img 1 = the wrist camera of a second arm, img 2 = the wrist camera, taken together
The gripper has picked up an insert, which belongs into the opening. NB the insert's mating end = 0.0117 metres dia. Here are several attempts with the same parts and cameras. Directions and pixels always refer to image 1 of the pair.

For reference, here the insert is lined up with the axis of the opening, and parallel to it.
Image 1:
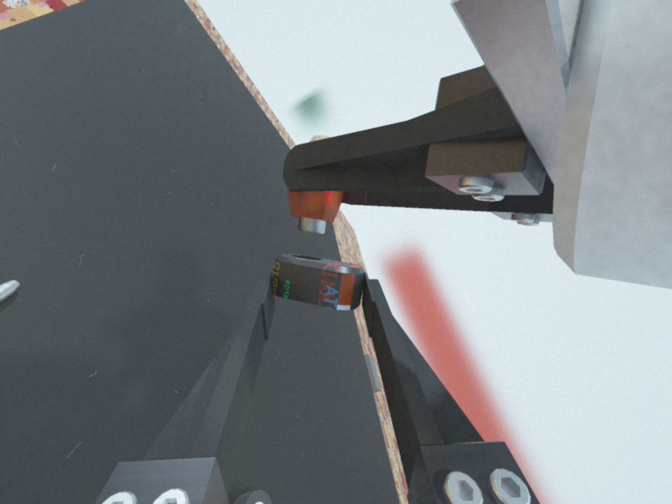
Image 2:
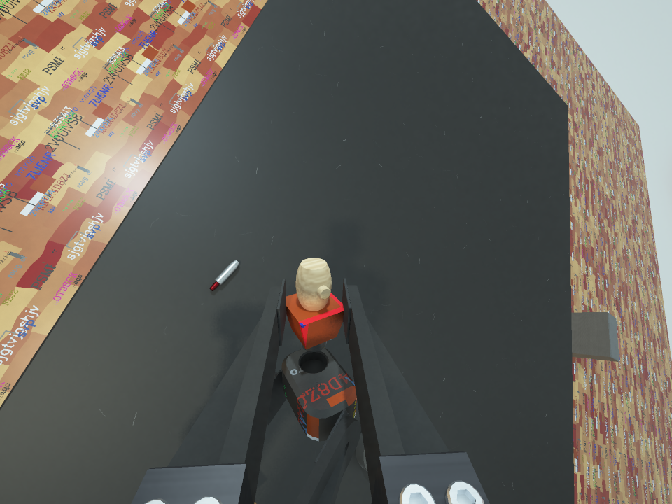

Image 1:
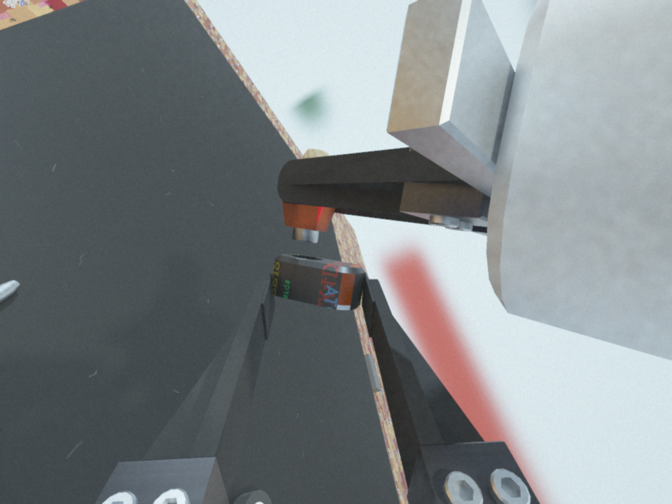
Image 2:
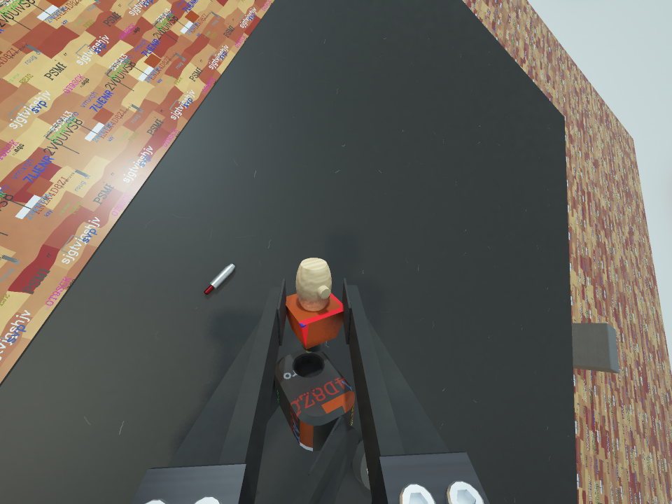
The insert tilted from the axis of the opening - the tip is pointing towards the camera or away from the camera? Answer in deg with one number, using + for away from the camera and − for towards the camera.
+2
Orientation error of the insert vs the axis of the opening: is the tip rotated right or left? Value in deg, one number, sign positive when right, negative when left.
-1
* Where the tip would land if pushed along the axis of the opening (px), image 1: (302, 255)

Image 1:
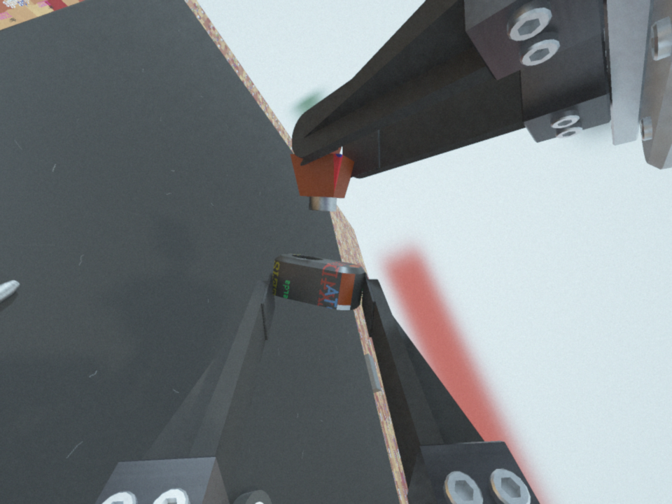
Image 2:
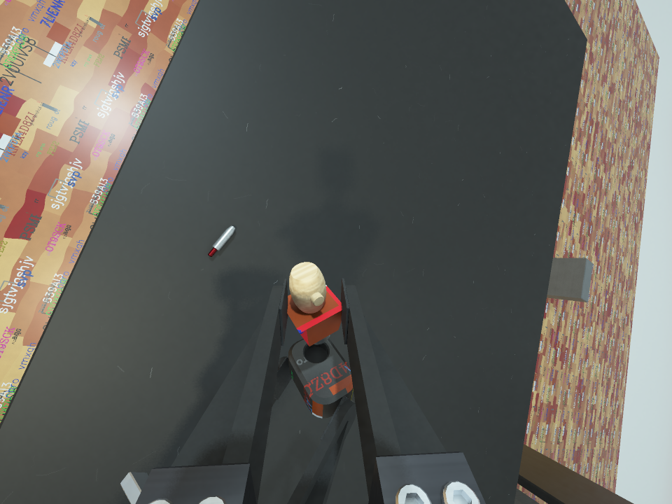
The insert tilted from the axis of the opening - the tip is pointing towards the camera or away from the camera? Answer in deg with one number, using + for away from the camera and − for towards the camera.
+6
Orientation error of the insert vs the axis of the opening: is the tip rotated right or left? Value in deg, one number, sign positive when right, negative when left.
+6
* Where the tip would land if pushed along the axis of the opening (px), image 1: (315, 259)

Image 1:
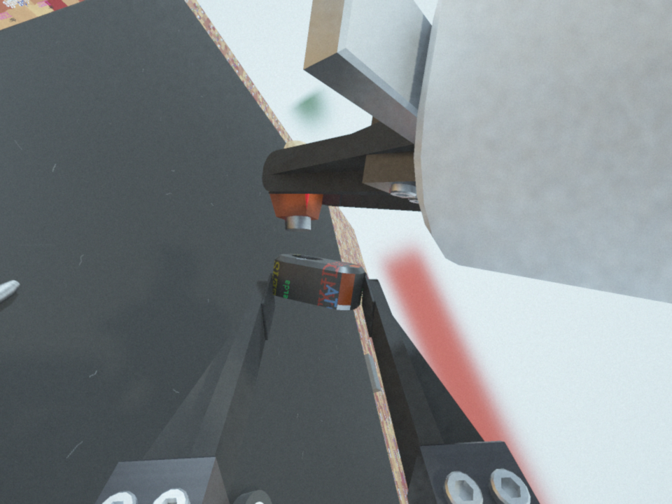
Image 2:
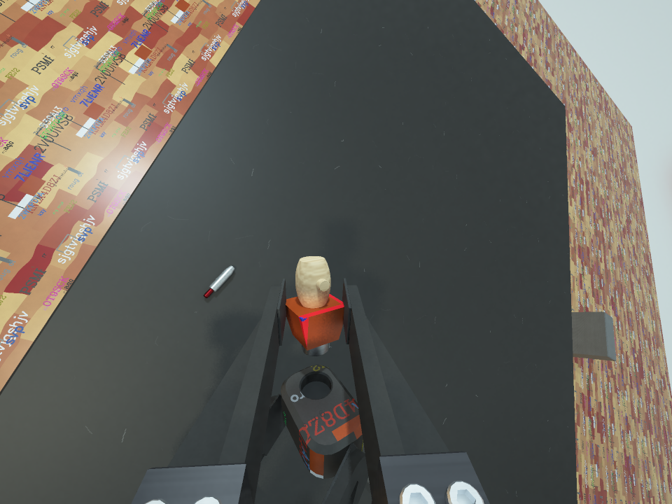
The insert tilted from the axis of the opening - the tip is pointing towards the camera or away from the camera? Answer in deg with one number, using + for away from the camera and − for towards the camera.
-8
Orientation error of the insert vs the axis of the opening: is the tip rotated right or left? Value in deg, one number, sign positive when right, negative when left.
+9
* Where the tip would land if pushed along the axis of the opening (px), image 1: (294, 254)

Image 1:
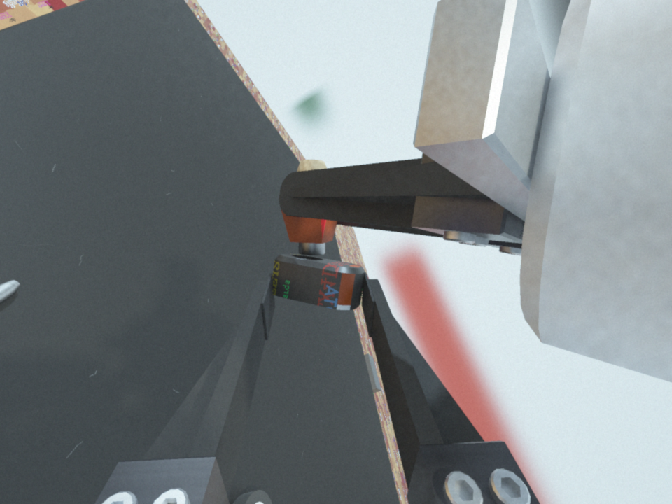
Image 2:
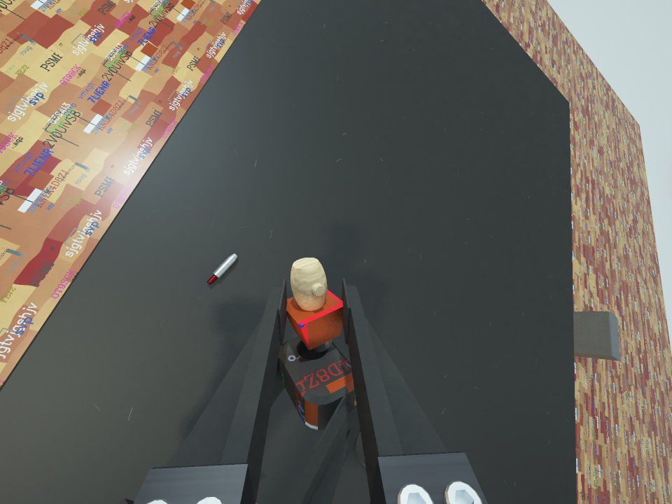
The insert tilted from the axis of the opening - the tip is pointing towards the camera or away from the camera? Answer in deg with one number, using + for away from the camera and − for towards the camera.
+3
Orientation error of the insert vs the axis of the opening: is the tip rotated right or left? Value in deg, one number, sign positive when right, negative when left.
+8
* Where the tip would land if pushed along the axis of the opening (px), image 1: (311, 257)
